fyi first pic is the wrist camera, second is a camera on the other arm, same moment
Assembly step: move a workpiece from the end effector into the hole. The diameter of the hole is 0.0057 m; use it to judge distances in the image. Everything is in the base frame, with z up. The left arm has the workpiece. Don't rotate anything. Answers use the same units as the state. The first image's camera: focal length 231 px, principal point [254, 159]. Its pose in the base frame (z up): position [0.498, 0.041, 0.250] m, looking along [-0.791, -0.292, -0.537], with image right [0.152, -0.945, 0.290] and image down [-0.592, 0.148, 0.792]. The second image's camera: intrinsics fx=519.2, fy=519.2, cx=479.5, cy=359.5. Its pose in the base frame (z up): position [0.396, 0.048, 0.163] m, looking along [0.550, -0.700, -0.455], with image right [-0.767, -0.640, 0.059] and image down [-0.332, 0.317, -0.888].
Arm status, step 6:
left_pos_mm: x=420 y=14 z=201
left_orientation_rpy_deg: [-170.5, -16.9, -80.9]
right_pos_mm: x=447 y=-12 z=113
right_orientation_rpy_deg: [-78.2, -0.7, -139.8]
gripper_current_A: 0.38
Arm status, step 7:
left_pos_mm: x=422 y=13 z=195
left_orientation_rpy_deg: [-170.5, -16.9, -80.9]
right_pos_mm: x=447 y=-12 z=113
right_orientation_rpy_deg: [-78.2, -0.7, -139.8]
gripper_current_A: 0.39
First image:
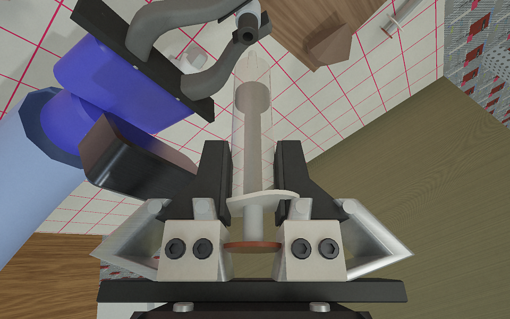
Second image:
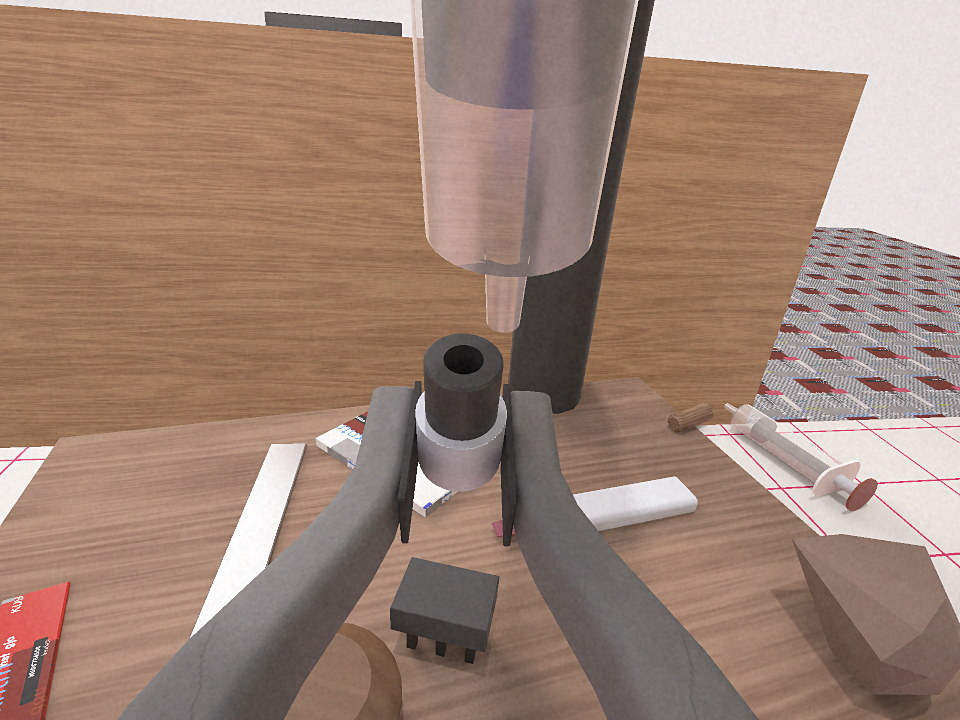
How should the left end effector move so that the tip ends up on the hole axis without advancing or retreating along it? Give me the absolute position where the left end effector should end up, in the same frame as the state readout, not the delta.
x=426 y=16 z=195
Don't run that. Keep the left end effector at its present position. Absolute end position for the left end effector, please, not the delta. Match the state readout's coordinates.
x=422 y=13 z=195
